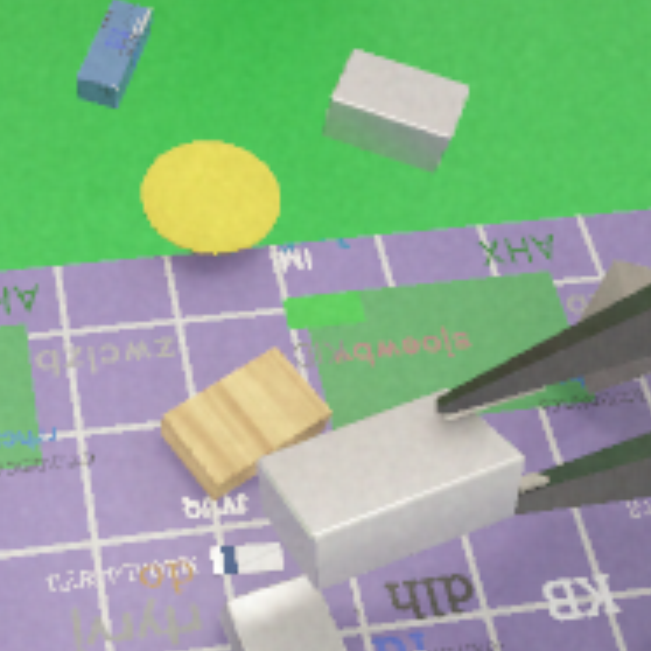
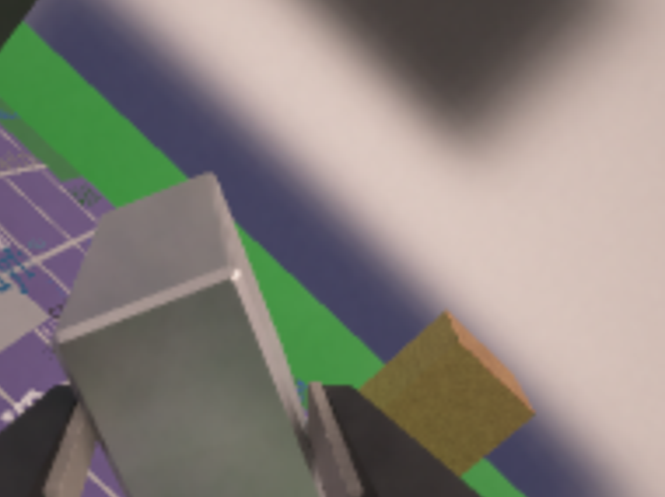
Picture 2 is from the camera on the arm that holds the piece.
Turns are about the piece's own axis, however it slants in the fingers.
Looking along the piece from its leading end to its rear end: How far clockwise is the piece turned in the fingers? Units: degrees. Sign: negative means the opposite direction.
21
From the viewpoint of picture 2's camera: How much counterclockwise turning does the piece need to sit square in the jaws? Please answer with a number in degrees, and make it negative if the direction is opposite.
-21
